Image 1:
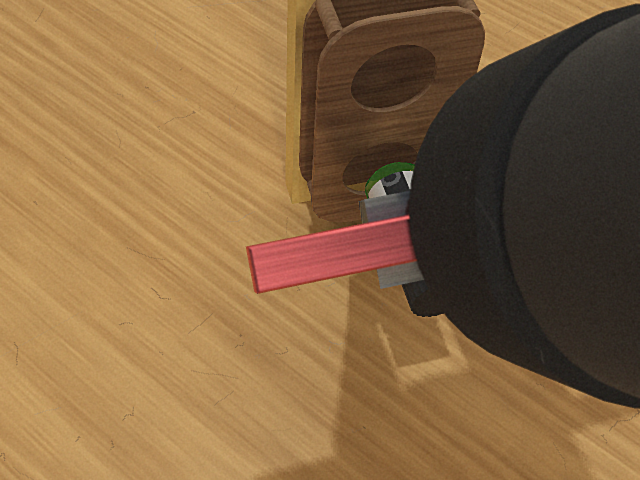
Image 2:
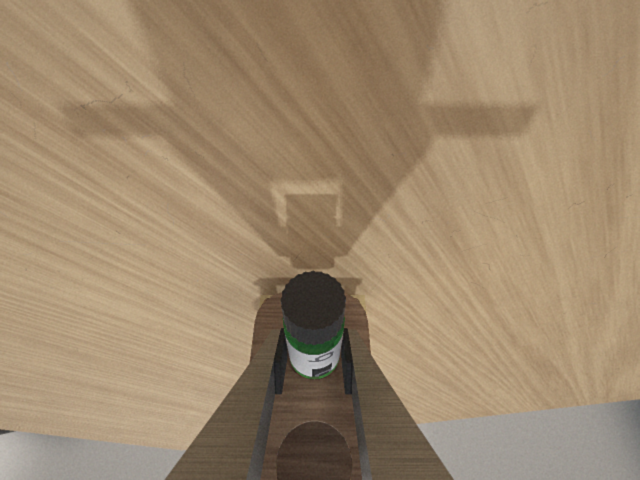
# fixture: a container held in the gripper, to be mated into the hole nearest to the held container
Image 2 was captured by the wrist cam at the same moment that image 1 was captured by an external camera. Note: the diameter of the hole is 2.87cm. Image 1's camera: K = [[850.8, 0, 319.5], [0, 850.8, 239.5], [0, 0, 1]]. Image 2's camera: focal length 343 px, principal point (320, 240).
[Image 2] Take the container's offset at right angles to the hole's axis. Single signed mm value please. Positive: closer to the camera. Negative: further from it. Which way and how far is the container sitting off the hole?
7
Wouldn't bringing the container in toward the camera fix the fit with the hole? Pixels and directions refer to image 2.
No
